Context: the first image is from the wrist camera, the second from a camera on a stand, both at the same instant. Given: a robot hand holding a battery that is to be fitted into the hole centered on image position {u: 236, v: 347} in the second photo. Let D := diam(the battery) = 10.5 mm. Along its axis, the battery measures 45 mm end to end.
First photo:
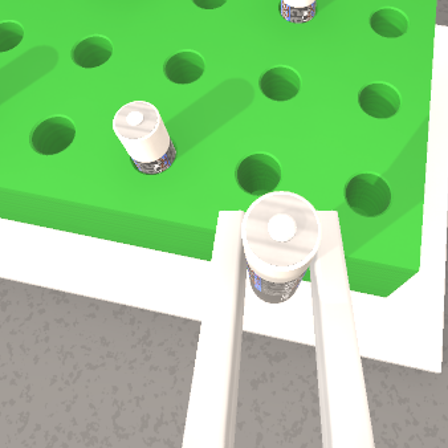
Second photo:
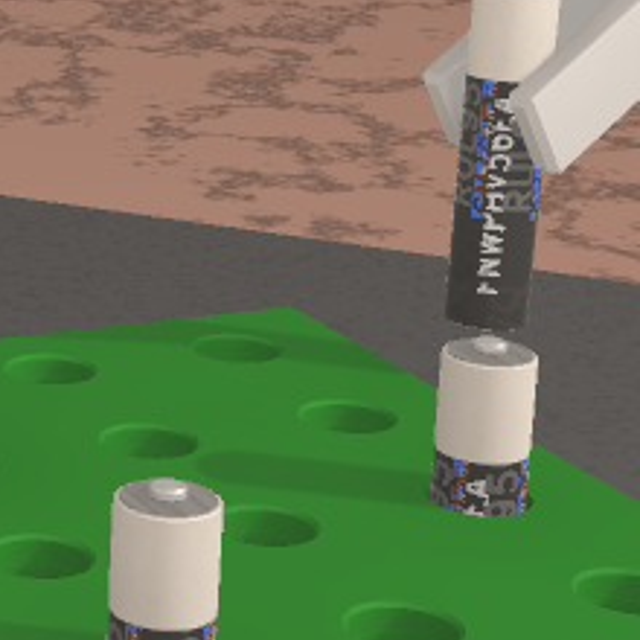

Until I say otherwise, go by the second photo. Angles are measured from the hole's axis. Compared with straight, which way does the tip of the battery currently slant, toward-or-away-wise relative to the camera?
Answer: Toward the camera
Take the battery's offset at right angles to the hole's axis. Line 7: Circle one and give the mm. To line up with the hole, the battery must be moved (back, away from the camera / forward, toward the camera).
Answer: Back, away from the camera, 1.3 mm
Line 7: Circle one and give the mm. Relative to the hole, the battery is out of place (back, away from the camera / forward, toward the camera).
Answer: Forward, toward the camera, 1.3 mm
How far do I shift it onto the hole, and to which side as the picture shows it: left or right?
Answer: 31.4 mm to the left
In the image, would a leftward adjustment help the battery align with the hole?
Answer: Yes
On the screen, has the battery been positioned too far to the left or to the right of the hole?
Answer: It has been positioned too far to the right.
